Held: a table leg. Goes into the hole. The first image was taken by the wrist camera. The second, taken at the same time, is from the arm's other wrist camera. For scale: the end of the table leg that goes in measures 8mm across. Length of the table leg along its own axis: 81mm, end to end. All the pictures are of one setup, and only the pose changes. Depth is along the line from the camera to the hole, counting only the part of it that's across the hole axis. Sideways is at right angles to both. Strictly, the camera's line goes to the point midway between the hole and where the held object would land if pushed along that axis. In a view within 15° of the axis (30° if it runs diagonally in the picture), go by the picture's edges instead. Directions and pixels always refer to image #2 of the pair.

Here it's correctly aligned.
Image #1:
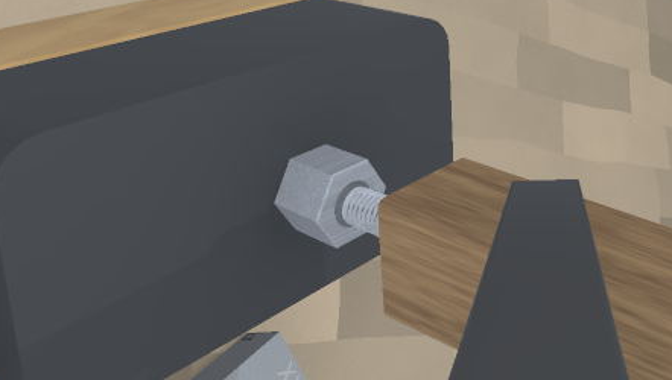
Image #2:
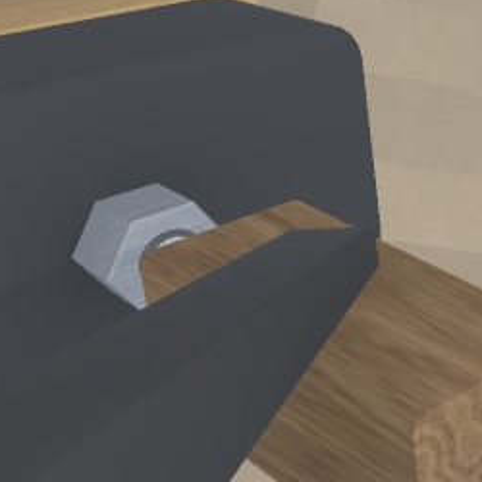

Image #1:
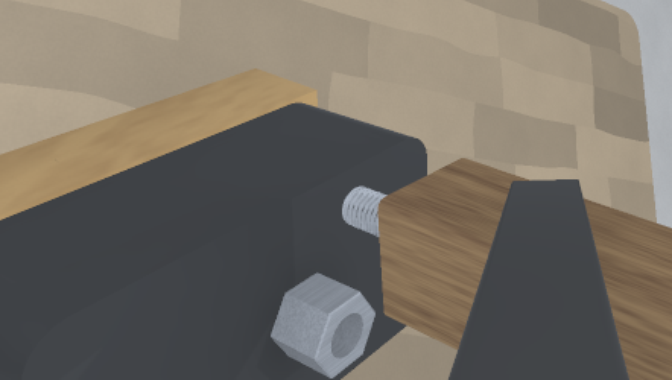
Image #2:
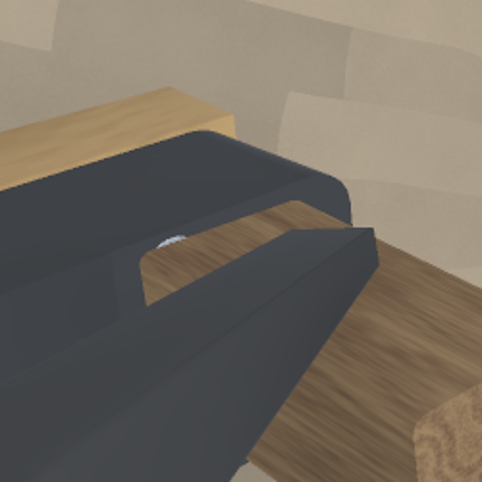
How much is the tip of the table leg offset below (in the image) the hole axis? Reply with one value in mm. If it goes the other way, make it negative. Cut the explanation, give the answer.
-19.4
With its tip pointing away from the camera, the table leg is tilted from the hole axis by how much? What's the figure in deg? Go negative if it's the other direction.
5
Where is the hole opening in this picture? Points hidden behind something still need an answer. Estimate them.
(185, 425)

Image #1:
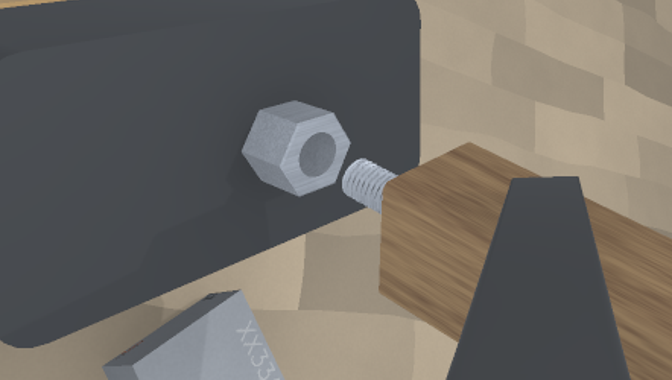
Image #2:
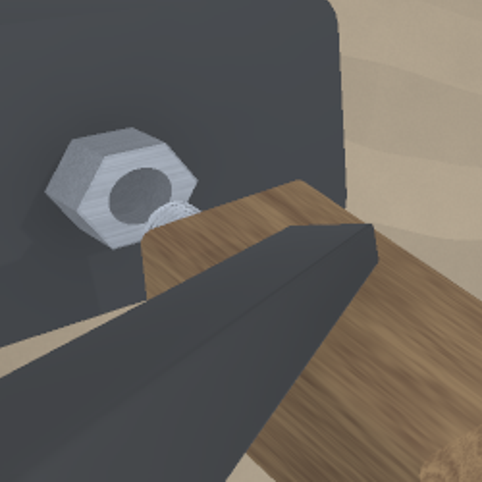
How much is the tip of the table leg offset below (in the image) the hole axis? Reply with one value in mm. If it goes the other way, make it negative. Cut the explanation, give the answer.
1.5
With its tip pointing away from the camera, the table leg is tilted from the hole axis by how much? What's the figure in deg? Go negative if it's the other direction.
-5
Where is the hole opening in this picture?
(140, 196)

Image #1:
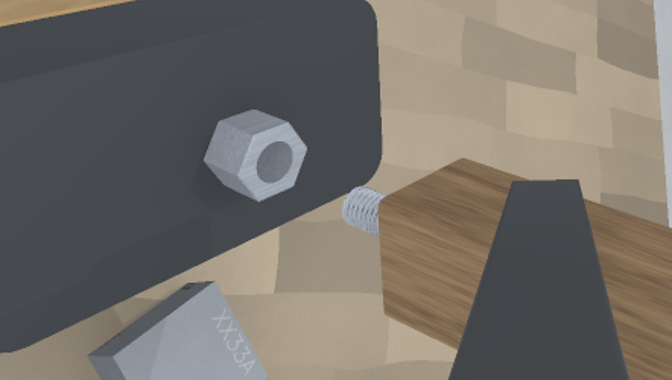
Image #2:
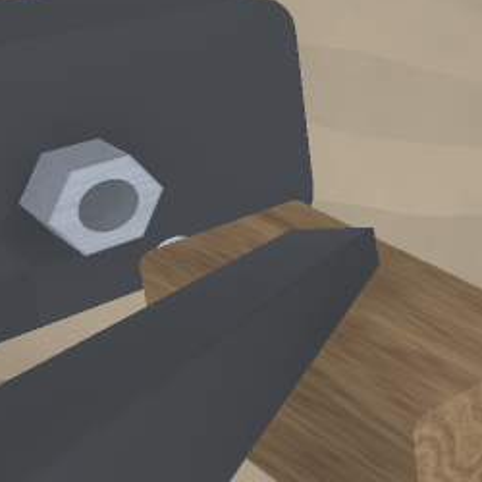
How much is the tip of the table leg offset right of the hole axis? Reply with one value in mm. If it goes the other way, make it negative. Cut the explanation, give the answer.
-2.0
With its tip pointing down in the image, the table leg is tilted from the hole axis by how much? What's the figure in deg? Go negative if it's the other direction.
1
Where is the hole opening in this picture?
(108, 205)

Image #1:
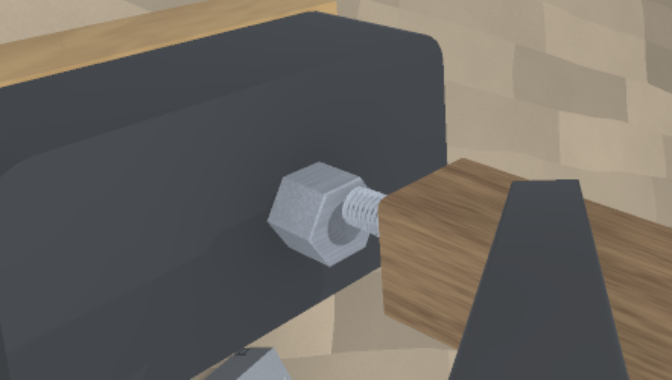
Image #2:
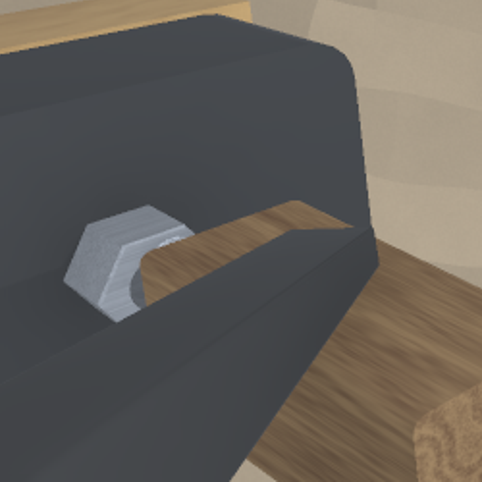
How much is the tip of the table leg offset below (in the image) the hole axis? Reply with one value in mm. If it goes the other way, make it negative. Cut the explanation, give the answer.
-3.4
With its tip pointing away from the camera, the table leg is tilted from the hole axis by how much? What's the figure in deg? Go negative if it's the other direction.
0
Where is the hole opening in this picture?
(162, 281)

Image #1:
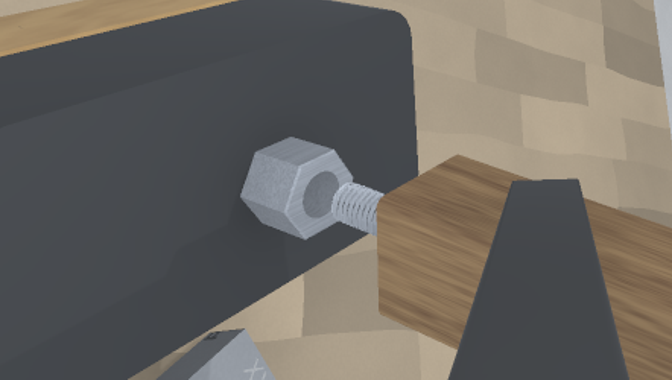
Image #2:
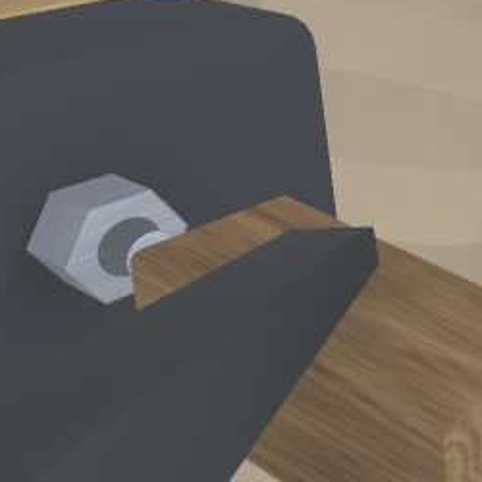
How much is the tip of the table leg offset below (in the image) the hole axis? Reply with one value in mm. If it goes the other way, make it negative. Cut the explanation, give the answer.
-0.3
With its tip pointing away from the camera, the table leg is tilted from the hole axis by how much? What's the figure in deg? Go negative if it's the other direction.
-2
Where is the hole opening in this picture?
(130, 246)
